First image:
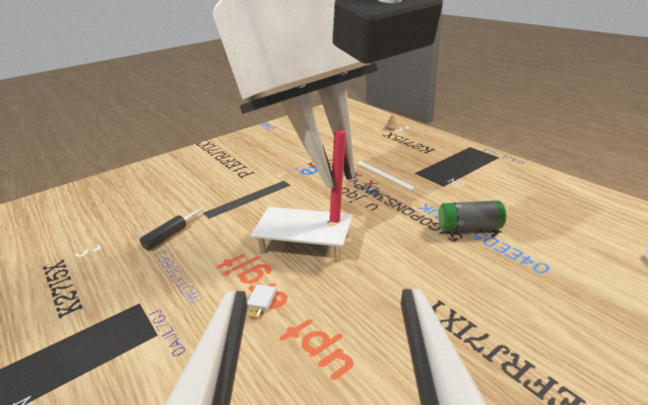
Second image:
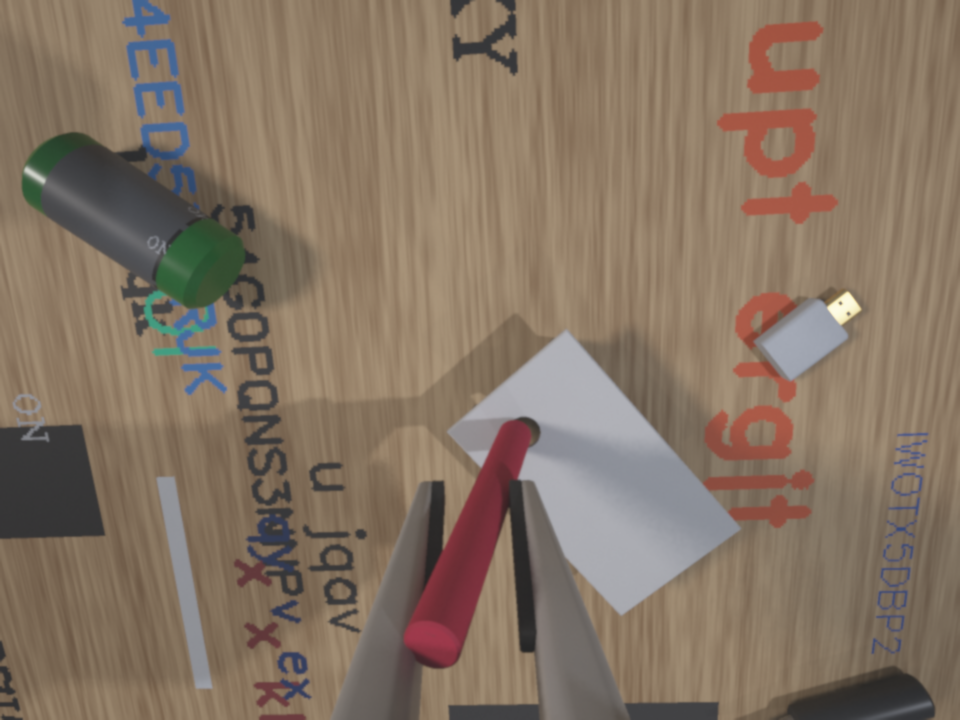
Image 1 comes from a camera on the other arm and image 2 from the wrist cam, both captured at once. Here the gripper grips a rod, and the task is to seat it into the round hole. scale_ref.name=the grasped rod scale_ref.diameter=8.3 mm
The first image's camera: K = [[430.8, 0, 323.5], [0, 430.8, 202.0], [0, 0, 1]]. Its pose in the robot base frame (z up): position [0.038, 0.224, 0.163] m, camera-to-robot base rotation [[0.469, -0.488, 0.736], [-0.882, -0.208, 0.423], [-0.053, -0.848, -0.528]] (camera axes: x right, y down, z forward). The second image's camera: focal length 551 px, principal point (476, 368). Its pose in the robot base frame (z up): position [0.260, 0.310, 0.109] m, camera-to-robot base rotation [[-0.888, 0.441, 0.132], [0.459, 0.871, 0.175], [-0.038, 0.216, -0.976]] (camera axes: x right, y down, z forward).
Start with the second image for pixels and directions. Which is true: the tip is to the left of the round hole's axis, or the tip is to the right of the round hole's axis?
Left
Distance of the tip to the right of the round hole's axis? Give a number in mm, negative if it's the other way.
-2.2
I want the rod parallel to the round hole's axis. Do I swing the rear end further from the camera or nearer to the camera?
Nearer
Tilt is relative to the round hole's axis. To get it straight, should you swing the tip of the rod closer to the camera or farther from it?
farther
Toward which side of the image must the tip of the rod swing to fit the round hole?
Left
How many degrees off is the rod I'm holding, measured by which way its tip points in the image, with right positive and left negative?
12.0°
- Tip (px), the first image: (334, 220)
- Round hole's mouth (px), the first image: (332, 222)
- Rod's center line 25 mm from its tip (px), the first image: (336, 189)
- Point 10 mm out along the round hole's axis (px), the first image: (331, 211)
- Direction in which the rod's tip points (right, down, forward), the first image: [-0.05, 0.94, 0.35]
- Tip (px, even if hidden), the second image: (515, 434)
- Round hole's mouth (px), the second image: (523, 432)
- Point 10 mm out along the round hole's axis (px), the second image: (525, 446)
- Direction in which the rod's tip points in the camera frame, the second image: [0.23, -0.32, 0.92]
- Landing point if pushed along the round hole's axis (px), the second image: (515, 432)
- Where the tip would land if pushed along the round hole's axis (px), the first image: (334, 221)
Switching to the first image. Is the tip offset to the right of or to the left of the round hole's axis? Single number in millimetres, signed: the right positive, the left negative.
1.8
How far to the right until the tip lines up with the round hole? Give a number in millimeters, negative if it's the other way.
-1.8
